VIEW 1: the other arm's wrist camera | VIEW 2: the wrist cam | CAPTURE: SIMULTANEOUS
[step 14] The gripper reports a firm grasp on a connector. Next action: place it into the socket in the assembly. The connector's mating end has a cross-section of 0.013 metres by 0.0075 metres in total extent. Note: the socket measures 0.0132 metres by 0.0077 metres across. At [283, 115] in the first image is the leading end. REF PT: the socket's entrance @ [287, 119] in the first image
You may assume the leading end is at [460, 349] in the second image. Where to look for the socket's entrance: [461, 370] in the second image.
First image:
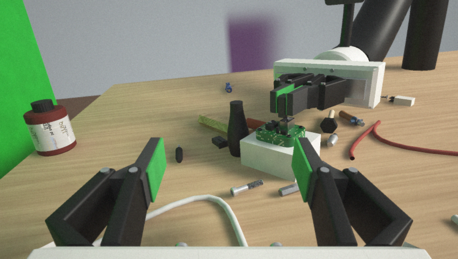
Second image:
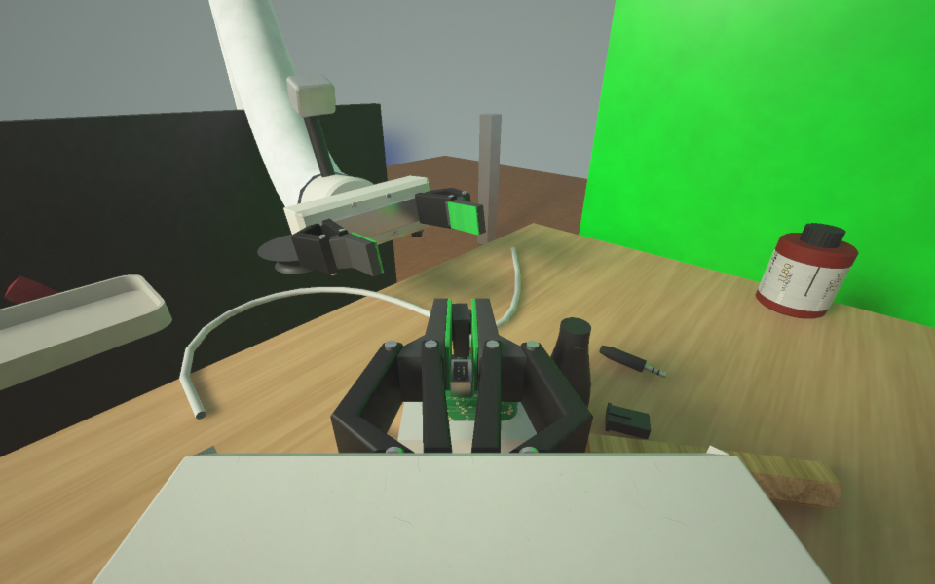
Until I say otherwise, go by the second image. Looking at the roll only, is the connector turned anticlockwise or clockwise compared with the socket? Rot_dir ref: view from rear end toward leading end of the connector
anticlockwise
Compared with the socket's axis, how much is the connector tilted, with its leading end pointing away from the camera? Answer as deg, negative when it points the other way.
0
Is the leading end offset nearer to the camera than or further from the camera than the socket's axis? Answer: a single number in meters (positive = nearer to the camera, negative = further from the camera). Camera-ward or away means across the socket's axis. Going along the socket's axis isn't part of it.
-0.0078
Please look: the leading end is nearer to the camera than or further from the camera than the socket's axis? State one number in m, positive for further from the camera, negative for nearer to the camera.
0.0078
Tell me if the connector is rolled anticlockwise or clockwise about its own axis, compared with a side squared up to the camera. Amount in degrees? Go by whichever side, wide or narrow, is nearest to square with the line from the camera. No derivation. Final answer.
anticlockwise, 5°
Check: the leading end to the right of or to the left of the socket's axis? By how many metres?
left, 0.0001 m
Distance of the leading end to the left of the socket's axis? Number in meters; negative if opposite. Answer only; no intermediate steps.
0.0001
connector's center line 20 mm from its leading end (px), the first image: [283, 97]
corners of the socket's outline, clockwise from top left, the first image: [280, 120], [286, 116], [293, 118], [287, 122]
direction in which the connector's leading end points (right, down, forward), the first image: [0.07, 0.92, 0.38]
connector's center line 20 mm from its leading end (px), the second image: [460, 315]
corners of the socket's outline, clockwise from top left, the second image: [453, 361], [468, 361], [469, 379], [452, 379]
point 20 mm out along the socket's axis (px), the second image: [461, 336]
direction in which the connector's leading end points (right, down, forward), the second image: [0.00, 0.88, 0.48]
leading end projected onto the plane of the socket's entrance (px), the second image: [460, 359]
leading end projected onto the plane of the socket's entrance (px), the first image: [283, 121]
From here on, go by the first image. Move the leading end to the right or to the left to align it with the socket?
right
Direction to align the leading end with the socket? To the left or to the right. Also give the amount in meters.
right, 0.0036 m
